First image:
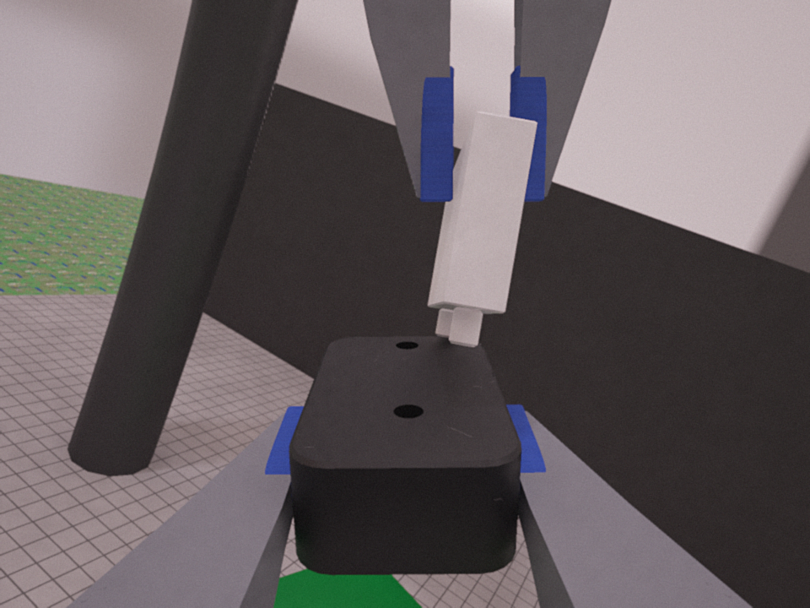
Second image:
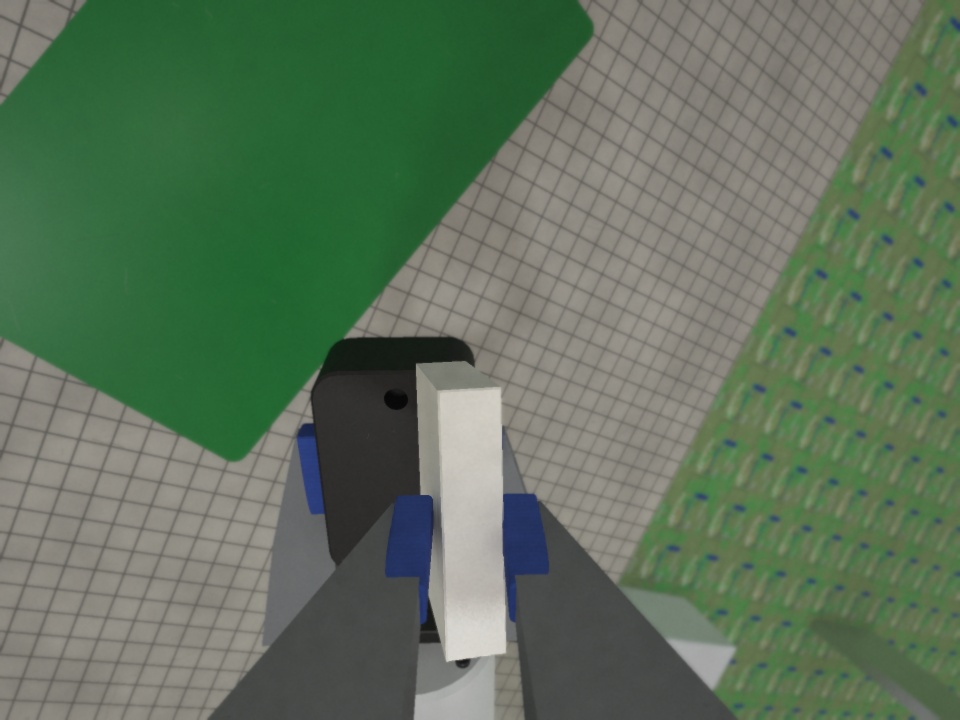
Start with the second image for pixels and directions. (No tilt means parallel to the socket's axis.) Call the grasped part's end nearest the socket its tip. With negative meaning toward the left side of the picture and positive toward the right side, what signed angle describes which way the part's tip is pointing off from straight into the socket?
-8.0°
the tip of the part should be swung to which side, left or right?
right
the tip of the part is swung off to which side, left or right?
left
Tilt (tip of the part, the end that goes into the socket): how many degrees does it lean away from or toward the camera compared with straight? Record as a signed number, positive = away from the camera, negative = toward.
18.3°
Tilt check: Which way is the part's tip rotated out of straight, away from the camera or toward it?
The tip is rotated 18.3° away from the camera.
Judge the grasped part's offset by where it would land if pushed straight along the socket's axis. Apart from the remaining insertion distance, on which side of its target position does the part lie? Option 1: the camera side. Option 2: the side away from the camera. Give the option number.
1
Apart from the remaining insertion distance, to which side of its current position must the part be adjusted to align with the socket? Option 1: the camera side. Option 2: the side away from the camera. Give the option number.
2
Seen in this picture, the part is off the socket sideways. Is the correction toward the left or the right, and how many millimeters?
Toward the left, 10.6 mm
